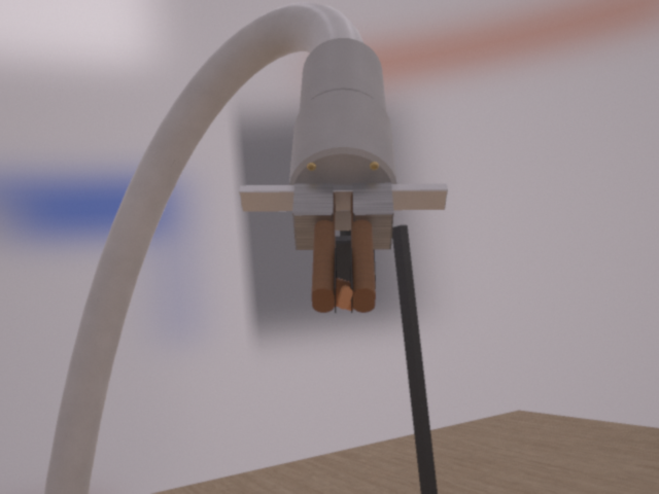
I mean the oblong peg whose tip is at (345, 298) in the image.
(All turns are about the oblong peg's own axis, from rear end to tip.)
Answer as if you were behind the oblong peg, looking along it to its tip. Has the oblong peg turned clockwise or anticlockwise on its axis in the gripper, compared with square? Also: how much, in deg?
anticlockwise, 18 degrees

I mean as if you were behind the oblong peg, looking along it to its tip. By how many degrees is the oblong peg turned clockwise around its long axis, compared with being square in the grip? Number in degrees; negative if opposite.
-18

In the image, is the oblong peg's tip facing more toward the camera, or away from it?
toward
